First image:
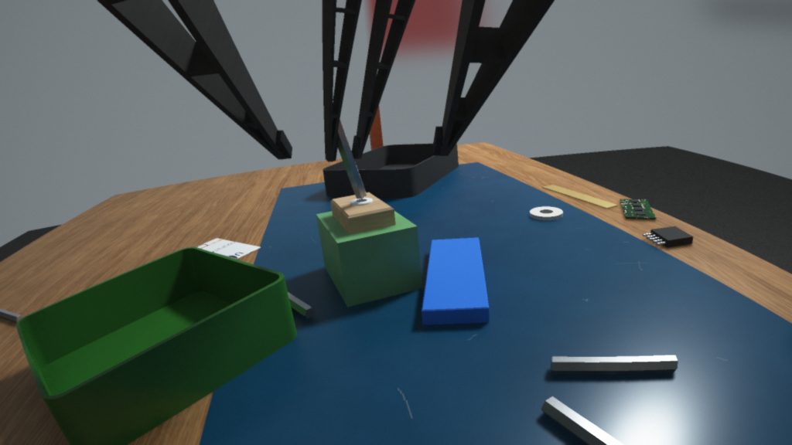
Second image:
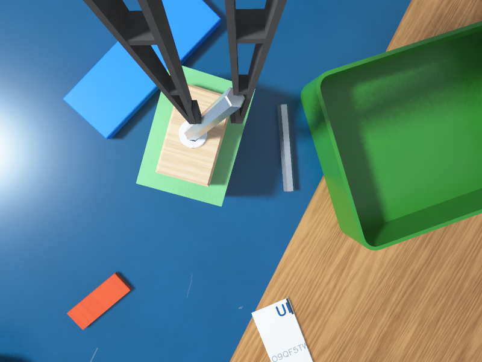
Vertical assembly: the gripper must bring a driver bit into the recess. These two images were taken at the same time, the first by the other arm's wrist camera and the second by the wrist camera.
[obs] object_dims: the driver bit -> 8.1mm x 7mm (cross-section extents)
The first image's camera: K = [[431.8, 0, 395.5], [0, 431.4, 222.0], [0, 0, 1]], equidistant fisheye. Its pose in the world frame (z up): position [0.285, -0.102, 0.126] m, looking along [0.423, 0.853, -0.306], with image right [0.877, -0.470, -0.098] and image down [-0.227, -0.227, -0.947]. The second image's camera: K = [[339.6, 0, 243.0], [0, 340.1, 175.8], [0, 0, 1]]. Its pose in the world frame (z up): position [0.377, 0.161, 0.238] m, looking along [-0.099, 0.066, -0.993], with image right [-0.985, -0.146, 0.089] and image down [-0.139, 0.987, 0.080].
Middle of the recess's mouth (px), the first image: [361, 200]
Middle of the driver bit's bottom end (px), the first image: [361, 196]
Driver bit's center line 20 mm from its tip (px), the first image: [352, 171]
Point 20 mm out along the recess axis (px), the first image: [357, 171]
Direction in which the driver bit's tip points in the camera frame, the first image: [0.24, 0.76, 0.60]
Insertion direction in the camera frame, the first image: [0.10, 0.95, 0.31]
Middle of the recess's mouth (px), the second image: [193, 133]
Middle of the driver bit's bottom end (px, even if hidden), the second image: [191, 133]
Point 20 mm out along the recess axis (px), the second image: [190, 131]
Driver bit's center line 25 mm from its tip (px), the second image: [205, 121]
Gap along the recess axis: 2.9 mm
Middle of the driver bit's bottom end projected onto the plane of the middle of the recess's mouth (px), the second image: [191, 133]
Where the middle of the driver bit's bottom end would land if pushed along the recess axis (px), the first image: [361, 200]

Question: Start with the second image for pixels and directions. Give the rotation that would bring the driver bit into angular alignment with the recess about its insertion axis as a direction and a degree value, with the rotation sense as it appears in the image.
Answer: clockwise 17 deg

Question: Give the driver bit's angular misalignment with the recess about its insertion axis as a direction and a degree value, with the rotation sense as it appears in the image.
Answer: anticlockwise 17 deg

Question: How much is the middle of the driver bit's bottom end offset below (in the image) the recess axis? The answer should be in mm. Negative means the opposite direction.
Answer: 0.1

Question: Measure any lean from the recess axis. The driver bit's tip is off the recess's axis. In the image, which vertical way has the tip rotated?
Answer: Down

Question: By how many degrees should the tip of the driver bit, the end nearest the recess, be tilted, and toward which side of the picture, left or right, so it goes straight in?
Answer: 19° to the right

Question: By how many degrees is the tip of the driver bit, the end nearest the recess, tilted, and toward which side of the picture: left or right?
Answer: 19° to the left

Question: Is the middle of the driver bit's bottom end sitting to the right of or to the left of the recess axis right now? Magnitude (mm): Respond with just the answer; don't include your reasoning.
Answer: 0.7 mm left
